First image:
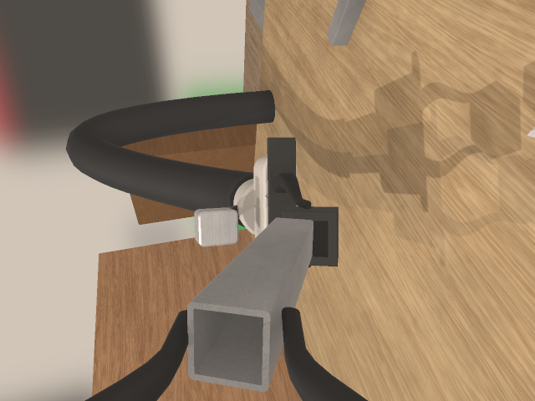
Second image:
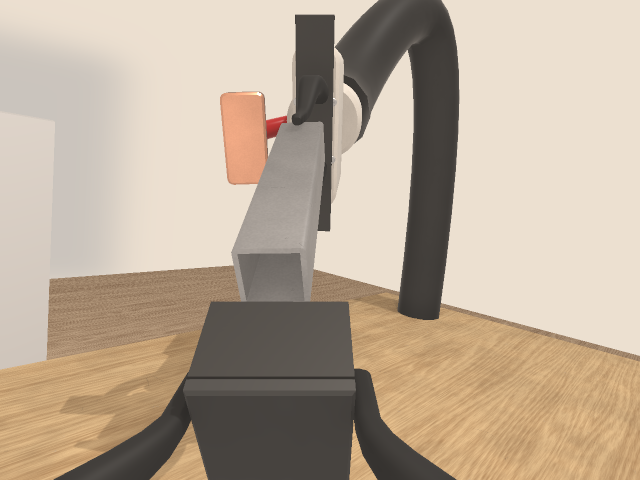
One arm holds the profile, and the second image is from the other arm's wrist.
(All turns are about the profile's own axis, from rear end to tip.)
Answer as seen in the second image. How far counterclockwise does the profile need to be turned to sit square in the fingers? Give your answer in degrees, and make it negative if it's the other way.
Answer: -3

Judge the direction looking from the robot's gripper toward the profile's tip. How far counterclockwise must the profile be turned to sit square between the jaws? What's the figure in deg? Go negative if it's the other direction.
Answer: 3
